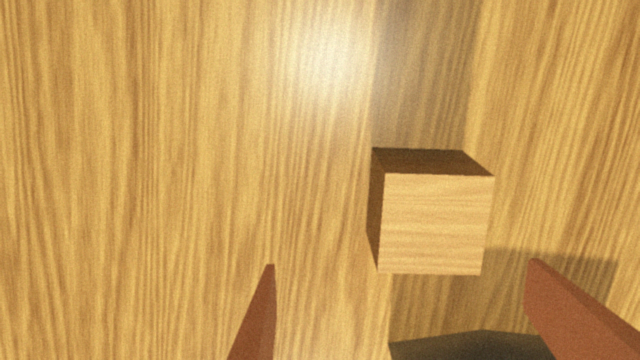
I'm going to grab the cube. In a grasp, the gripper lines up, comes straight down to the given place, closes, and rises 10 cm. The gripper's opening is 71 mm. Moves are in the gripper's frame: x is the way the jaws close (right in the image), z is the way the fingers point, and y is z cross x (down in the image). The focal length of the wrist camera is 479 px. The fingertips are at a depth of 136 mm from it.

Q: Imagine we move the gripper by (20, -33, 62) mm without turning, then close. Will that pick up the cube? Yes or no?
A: No

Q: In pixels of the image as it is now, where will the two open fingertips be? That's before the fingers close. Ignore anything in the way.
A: (334, 127) and (517, 124)

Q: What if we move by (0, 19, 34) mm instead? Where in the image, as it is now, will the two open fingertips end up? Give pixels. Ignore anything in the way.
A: (284, 287) and (479, 282)

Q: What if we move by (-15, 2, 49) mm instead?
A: (245, 227) and (430, 223)
